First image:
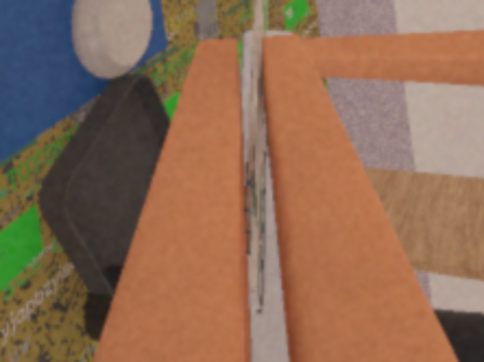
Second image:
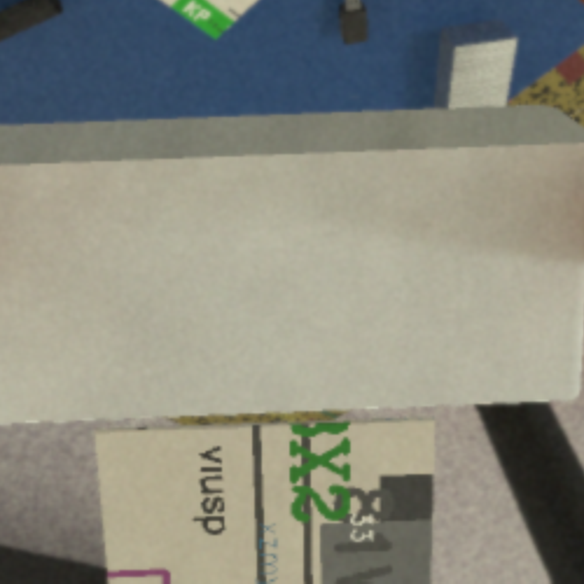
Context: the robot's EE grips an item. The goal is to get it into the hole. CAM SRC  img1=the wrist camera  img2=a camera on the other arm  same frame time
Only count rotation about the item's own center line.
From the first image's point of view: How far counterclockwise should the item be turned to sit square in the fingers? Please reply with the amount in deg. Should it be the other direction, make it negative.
6

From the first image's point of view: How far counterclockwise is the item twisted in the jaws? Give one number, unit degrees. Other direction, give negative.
-6

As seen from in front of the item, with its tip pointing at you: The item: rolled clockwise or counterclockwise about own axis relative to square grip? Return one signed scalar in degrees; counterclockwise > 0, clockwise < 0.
6
